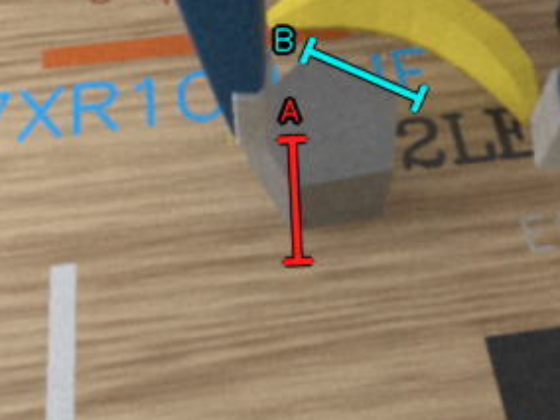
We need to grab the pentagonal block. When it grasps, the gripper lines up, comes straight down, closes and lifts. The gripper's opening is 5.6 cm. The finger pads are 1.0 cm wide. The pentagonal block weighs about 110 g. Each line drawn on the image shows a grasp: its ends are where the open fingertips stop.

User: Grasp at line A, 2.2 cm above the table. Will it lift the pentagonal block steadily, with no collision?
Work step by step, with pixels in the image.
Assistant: Open fingertips: (292, 139) and (297, 261)
Way in: a finger hits the pentagonal block at (277, 104).
Answer: No.
